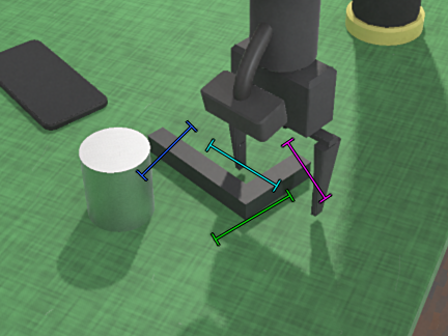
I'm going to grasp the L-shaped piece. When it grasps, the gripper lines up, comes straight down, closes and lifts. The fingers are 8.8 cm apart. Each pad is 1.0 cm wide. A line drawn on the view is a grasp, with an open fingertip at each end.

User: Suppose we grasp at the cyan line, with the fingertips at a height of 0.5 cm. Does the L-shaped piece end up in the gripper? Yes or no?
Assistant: No
